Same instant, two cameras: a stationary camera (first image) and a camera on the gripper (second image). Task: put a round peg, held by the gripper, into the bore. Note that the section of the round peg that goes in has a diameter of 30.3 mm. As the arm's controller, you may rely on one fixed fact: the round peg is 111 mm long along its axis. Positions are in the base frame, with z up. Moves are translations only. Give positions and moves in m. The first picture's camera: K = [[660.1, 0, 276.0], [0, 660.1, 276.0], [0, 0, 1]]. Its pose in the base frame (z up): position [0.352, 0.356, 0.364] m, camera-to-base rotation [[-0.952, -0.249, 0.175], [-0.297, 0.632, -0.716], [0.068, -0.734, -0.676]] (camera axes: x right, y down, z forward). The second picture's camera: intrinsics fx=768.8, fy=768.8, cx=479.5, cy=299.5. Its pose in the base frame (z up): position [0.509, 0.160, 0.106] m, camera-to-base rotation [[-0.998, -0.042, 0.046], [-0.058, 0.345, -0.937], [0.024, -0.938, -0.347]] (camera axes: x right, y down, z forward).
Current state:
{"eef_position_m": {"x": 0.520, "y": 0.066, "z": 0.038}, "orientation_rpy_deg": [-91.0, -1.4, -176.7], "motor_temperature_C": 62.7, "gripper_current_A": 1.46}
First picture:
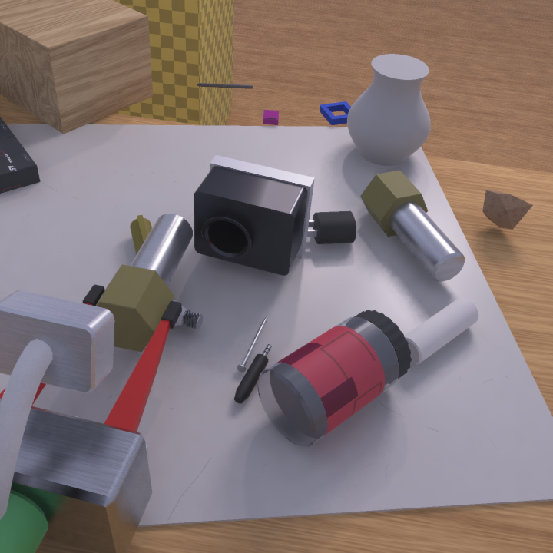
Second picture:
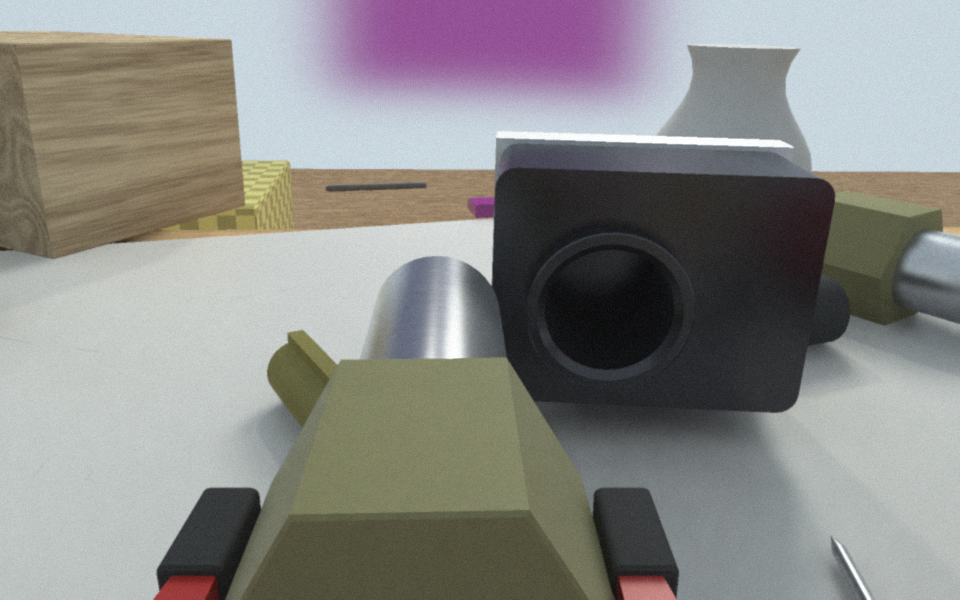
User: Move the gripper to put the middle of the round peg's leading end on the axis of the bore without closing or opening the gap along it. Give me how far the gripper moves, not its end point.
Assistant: {"x": -0.042, "y": 0.000, "z": 0.001}
